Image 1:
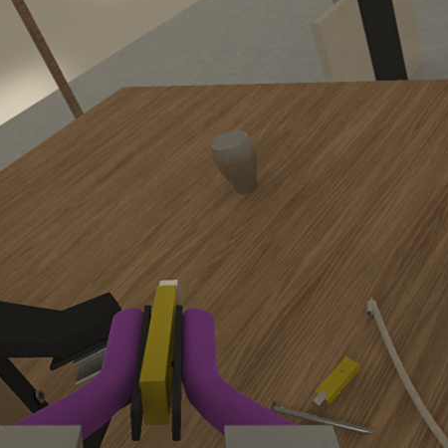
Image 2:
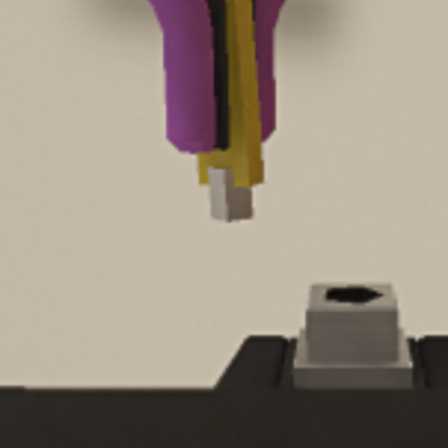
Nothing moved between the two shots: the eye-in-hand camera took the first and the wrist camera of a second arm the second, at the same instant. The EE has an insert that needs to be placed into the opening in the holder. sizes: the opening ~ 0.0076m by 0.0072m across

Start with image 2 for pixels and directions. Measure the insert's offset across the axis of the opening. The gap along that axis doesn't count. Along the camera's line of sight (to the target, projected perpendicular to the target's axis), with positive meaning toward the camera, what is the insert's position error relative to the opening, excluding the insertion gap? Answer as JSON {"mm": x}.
{"mm": -35.4}
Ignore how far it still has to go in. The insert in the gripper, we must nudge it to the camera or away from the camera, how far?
To the camera, 35.4 mm.
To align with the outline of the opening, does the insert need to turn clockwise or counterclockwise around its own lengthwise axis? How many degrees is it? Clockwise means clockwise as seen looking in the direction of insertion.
27 degrees counterclockwise
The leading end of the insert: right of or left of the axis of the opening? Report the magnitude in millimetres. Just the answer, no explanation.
16.0 mm left
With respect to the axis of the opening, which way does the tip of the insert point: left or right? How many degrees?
3 degrees right
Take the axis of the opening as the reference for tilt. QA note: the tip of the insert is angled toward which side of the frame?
Right
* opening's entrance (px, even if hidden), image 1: (101, 389)
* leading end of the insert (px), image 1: (169, 290)
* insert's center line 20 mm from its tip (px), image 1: (162, 343)
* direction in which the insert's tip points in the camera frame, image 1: [0.04, -0.29, 0.96]
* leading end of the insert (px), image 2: (234, 217)
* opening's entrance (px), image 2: (352, 294)
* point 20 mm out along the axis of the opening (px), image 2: (351, 129)
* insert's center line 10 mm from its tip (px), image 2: (229, 156)
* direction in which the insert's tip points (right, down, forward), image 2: [0.06, 0.98, 0.17]
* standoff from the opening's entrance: 2.4 mm
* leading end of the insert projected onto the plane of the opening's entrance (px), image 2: (235, 231)
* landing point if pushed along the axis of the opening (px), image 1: (170, 284)
